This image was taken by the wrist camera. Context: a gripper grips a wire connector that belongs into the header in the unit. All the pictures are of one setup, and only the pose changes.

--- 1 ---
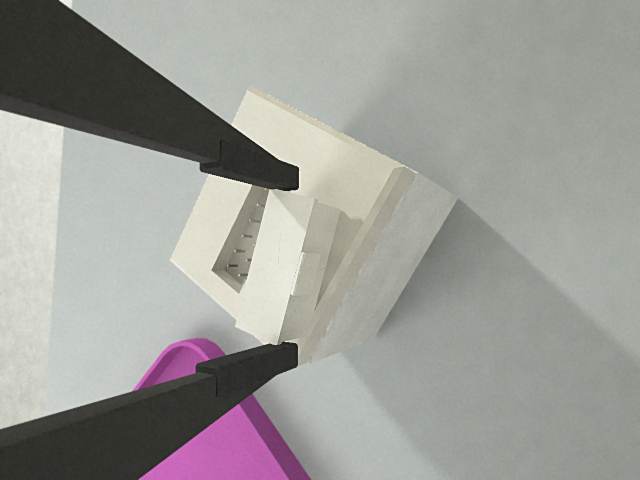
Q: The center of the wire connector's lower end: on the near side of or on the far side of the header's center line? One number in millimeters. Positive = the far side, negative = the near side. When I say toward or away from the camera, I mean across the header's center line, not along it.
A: -23

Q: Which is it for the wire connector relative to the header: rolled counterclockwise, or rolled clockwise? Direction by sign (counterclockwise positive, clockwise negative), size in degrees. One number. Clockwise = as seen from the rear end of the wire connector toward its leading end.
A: 15.9

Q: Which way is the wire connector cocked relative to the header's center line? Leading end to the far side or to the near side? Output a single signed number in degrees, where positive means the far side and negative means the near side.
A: -0.2
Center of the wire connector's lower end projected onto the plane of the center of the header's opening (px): [305, 266]

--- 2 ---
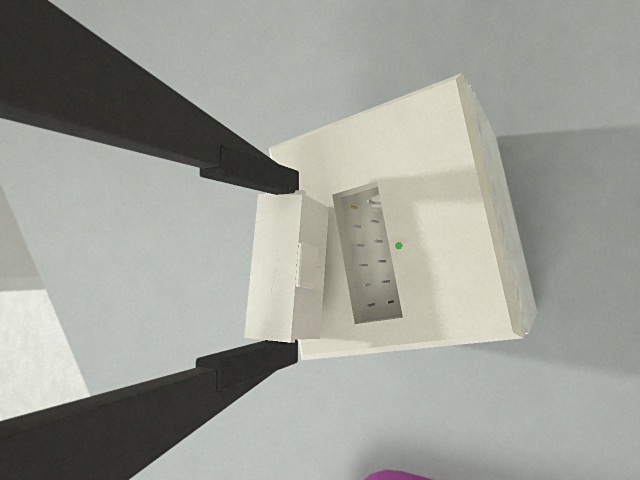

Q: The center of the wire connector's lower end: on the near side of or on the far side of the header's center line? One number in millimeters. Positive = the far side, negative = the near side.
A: 19

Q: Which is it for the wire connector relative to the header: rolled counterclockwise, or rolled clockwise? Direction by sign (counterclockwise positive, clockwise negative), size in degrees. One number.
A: -10.8

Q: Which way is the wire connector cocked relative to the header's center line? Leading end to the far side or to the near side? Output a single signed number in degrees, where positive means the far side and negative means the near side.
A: -0.4
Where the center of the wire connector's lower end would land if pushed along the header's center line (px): [309, 271]

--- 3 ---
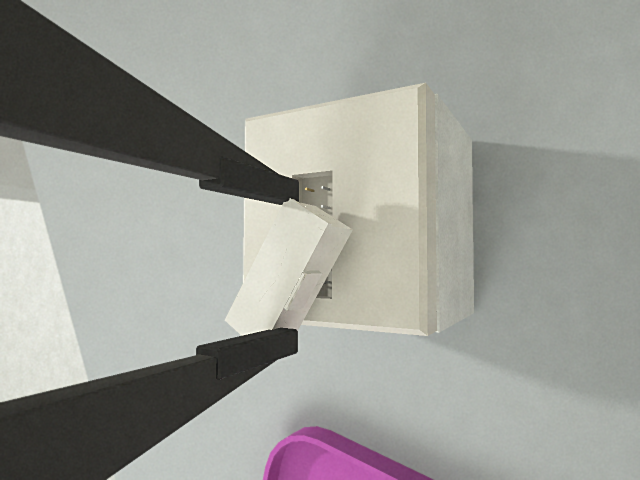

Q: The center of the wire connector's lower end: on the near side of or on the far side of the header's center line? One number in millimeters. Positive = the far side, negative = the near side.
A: 0

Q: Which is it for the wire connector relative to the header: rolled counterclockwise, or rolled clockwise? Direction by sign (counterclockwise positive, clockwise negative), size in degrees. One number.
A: -31.4

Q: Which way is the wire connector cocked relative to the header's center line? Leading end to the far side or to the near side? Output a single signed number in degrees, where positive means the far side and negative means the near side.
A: 0.0
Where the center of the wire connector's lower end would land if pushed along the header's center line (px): [311, 273]

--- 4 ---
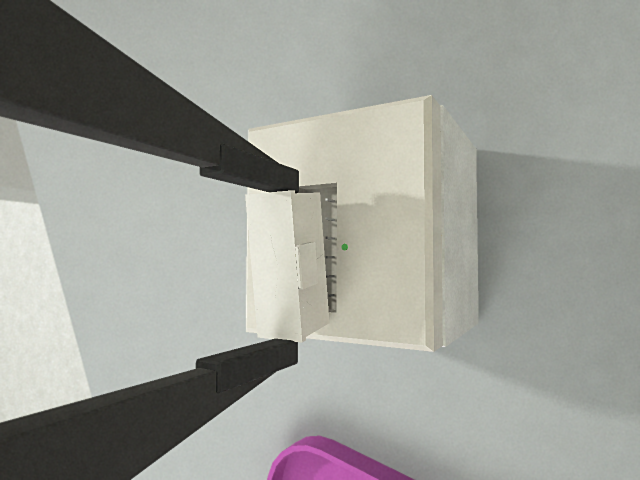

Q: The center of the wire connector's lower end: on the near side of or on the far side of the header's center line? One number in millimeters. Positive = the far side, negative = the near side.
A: 2

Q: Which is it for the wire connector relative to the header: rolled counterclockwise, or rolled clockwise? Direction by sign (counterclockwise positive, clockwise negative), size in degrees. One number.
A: 0.0

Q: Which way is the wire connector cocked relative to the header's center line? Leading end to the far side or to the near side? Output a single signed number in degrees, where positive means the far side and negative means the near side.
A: 0.2
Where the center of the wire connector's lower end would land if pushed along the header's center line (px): [310, 258]

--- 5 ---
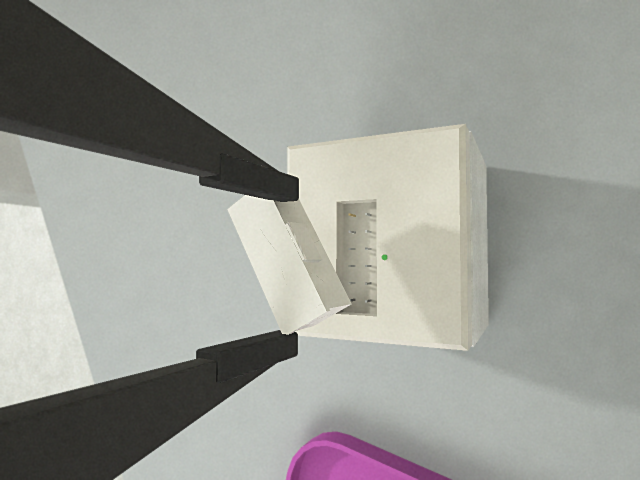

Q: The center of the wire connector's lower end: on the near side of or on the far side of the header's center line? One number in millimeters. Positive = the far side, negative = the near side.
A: 8

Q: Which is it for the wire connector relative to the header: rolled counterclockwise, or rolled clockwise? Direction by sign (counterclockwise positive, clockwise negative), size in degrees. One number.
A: 29.8

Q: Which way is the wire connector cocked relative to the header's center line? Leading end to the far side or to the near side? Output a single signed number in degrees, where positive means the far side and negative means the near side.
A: -3.5
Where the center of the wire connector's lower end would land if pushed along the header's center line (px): [333, 258]

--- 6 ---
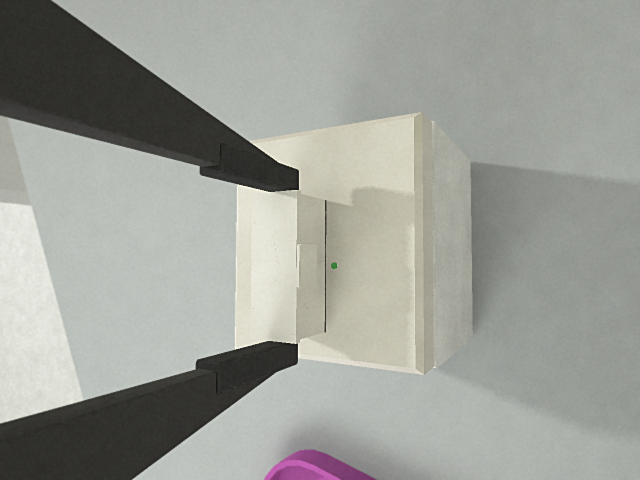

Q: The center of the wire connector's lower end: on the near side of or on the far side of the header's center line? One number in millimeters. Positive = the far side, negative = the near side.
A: 0

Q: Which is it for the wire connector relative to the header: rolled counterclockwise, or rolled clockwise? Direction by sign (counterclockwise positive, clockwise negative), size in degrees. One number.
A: 0.0

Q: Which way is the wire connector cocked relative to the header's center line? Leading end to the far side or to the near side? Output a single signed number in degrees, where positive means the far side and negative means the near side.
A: 0.0
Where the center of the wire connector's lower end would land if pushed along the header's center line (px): [304, 265]

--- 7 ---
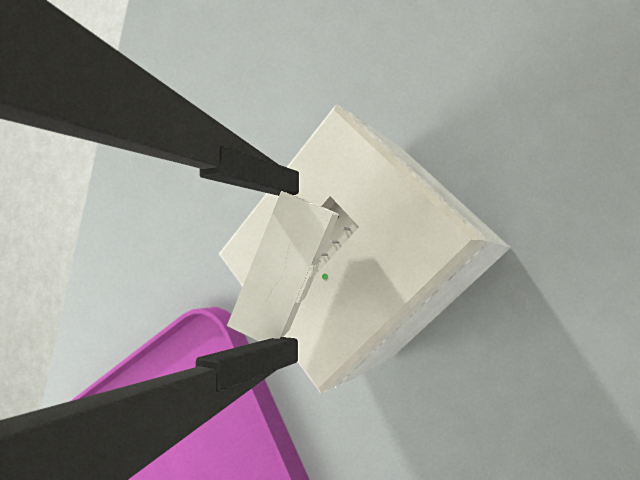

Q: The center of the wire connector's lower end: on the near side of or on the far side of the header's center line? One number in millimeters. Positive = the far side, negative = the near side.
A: -2

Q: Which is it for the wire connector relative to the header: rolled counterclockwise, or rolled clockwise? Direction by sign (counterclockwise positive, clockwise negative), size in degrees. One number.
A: 20.1

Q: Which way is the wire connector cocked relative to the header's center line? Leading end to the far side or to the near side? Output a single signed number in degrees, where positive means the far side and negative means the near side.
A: 19.2
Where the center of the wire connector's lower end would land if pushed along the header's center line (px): [312, 263]

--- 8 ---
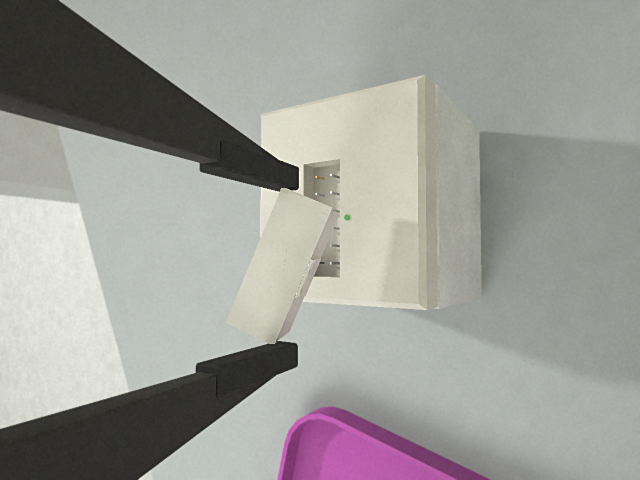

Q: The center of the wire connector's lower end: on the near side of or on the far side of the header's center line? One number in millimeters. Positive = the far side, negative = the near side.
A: -2

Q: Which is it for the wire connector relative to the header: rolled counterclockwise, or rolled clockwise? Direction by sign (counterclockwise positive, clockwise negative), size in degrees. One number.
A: -24.0

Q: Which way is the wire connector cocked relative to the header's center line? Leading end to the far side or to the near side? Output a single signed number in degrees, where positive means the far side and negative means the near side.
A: 21.8
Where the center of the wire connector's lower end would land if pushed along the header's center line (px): [321, 263]
